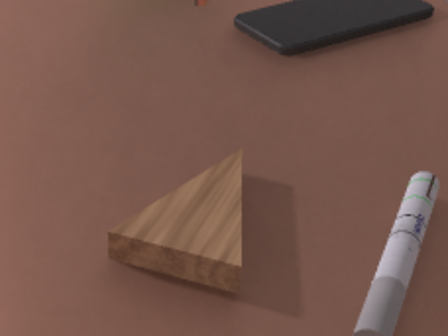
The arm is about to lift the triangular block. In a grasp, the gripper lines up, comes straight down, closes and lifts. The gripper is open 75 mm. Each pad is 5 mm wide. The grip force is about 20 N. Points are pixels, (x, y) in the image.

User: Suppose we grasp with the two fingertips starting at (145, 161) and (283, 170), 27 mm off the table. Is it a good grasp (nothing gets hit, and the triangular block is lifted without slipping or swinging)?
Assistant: No
